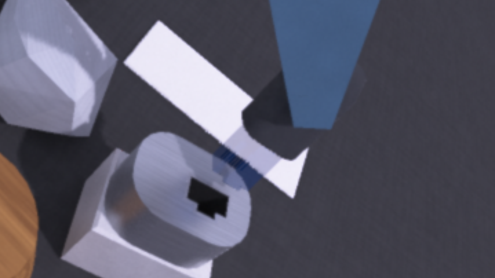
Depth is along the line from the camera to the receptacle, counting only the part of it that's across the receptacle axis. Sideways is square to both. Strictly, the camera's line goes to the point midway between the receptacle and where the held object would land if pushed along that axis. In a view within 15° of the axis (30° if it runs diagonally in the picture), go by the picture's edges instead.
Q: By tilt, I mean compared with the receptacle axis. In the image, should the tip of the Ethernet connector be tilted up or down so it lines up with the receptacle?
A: up
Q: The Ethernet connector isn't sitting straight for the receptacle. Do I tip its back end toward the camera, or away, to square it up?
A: Toward
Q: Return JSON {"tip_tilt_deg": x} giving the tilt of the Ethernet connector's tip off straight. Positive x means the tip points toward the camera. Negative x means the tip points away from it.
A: {"tip_tilt_deg": 14}
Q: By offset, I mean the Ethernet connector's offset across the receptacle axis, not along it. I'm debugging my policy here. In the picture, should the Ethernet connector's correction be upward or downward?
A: Downward
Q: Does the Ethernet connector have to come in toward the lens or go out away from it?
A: in
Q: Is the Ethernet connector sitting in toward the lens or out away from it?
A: out
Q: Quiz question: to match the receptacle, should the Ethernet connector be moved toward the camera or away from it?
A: Toward it
